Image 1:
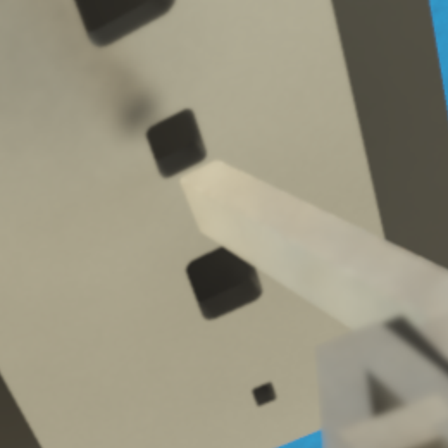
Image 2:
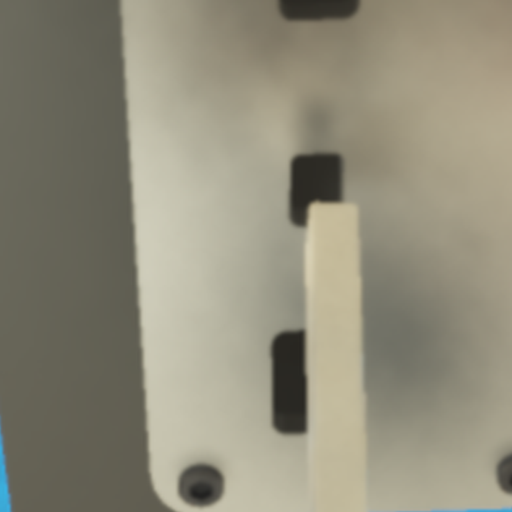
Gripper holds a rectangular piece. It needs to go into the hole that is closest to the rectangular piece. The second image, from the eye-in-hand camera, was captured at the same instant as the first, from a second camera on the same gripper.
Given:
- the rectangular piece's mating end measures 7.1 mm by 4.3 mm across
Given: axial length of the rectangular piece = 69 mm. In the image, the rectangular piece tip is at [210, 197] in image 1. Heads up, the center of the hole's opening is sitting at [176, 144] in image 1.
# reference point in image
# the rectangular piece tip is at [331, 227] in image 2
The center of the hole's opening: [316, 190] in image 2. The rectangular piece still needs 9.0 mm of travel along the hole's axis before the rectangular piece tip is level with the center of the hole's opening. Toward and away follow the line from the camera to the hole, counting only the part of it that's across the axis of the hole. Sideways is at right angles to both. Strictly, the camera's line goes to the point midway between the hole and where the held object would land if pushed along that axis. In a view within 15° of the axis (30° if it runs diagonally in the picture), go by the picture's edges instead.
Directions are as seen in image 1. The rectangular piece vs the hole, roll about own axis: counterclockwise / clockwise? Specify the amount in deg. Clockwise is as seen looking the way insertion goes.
Clockwise, 3°

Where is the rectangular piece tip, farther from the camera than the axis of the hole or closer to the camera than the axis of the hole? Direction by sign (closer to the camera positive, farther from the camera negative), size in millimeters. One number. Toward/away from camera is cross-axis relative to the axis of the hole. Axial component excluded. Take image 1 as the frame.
-1

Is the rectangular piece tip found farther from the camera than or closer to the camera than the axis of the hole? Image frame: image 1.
Farther

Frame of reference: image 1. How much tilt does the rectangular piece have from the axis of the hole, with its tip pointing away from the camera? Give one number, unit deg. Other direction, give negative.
19
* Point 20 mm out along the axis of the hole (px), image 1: [266, 243]
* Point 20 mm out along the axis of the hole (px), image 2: [332, 302]
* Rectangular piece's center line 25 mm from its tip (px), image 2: [336, 455]
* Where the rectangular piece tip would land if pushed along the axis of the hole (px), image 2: [323, 179]
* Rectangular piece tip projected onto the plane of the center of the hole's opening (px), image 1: [173, 155]
